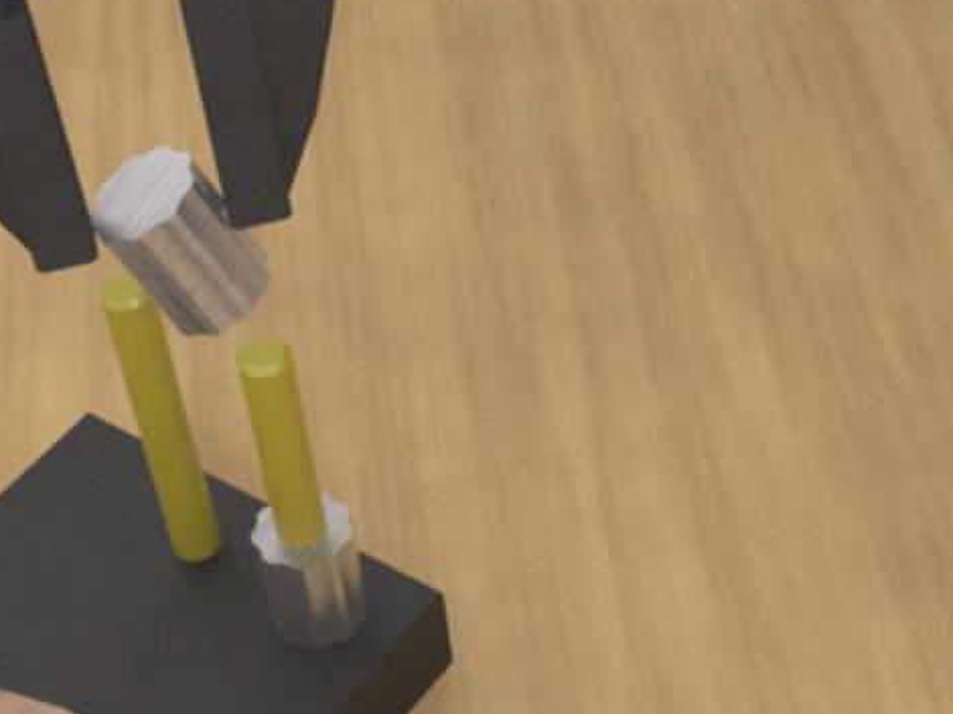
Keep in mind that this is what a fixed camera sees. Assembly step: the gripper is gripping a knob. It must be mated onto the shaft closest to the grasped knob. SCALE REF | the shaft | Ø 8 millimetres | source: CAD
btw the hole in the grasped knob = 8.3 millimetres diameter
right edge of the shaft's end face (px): (283, 347)
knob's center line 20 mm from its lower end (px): (141, 194)
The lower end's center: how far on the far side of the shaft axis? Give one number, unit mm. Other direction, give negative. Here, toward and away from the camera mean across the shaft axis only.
1.8
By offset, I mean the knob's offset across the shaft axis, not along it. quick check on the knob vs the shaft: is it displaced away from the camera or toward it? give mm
away from the camera, 1.8 mm
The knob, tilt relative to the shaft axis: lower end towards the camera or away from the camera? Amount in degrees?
0 degrees
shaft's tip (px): (262, 351)
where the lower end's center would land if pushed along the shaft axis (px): (235, 348)
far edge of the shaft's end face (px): (259, 337)
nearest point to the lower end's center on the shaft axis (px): (250, 294)
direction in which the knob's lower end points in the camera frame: [0.44, 0.49, 0.75]
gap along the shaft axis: 10.5 mm
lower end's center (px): (221, 292)
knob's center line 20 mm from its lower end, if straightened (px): (194, 174)
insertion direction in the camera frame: [0.10, 0.60, 0.79]
